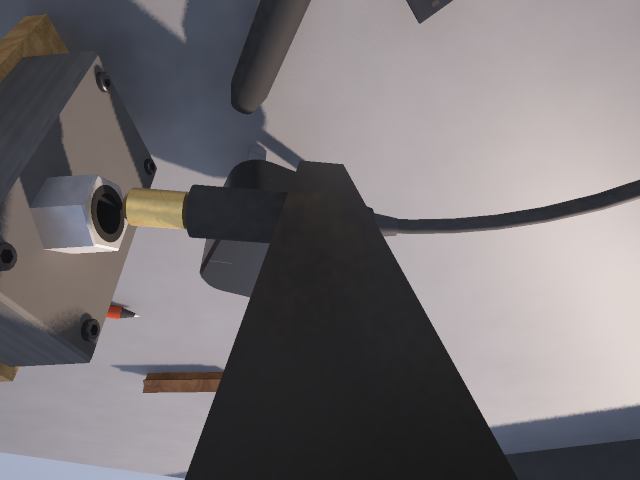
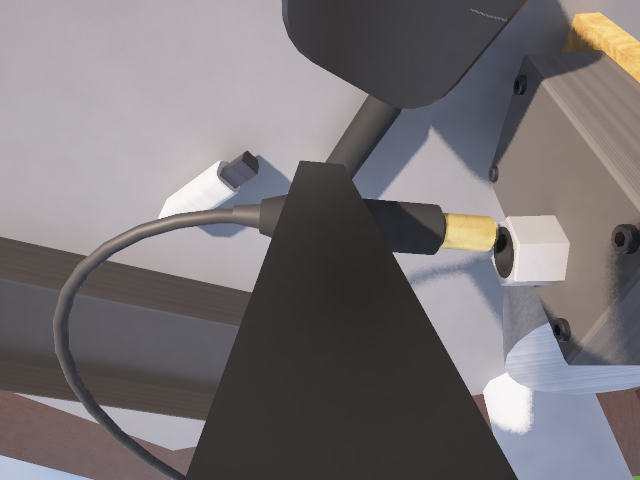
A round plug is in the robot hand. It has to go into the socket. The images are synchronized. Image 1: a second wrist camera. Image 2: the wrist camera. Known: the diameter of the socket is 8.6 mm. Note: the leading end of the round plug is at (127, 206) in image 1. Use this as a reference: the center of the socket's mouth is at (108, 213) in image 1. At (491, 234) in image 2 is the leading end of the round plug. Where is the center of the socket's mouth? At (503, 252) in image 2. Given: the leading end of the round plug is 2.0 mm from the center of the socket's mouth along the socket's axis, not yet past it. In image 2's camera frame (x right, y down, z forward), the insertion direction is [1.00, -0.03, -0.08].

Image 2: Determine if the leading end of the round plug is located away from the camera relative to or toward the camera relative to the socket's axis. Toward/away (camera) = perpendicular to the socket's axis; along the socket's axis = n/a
away
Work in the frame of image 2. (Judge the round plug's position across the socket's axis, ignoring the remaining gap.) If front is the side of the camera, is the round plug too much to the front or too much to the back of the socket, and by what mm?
Too much to the back, 1.1 mm.
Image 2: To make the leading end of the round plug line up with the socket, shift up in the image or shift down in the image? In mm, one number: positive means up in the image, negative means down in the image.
-4.2
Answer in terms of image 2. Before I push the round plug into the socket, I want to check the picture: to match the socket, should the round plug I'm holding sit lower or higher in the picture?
lower
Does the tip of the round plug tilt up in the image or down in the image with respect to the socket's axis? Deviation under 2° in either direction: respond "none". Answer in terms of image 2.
down
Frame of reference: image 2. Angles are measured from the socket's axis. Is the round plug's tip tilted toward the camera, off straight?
No.
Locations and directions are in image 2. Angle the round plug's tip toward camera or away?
toward
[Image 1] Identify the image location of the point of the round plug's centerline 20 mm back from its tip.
(220, 213)
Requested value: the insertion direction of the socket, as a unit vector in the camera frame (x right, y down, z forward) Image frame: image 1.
[-1.00, 0.06, 0.04]
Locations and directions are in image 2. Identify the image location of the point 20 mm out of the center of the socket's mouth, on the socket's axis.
(415, 254)
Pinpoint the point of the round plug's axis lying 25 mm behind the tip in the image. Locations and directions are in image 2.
(387, 226)
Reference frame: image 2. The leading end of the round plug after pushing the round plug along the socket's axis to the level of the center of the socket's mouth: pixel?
(500, 234)
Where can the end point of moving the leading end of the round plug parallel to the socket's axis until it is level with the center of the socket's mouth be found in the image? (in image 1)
(118, 206)
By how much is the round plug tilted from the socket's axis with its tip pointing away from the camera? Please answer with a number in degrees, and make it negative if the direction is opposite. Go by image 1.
-6
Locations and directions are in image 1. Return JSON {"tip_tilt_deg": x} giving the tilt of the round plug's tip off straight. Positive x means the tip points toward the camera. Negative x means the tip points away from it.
{"tip_tilt_deg": 6}
